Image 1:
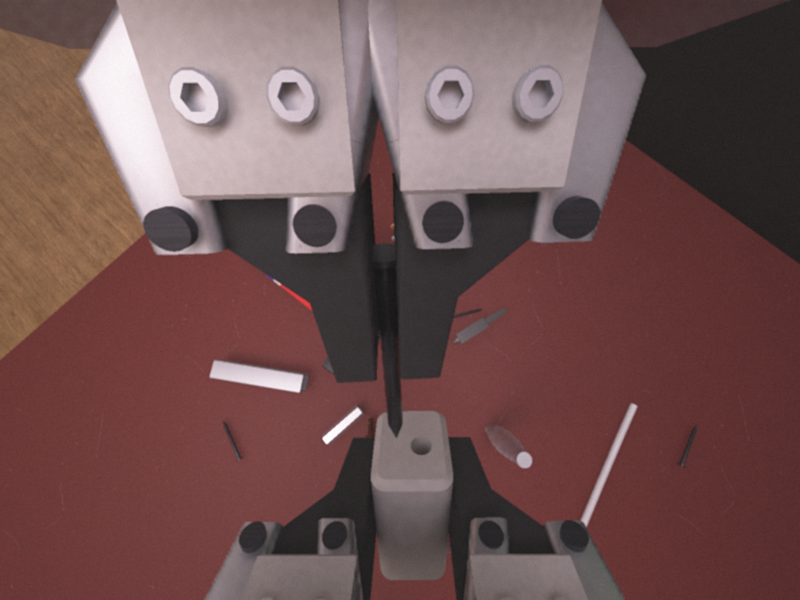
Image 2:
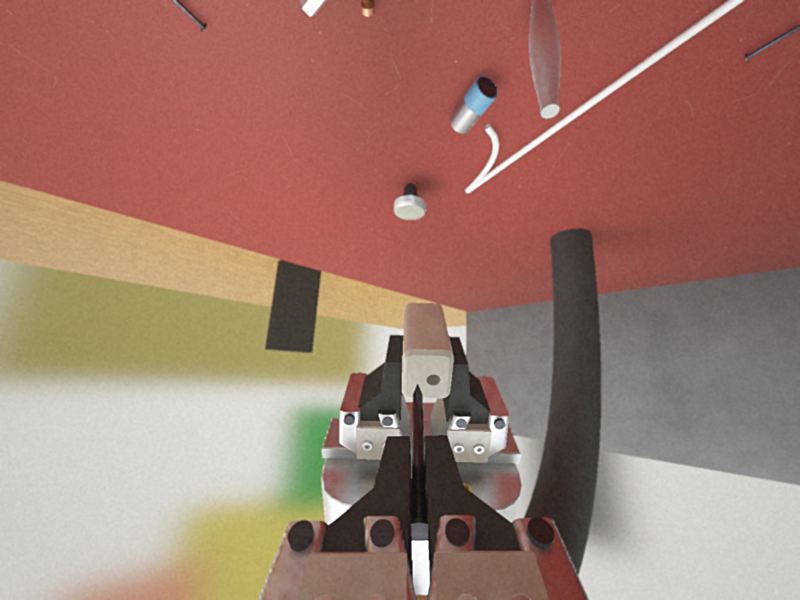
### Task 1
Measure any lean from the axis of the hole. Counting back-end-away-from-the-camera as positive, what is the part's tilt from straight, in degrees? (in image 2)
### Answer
4 degrees
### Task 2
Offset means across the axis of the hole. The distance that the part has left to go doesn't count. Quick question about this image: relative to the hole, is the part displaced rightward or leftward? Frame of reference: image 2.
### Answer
It's displaced leftward.
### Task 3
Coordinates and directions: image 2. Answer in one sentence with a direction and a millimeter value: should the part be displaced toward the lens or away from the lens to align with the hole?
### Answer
It should be displaced 1 mm away from the lens.
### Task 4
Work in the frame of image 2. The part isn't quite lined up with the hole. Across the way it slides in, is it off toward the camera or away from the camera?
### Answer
toward
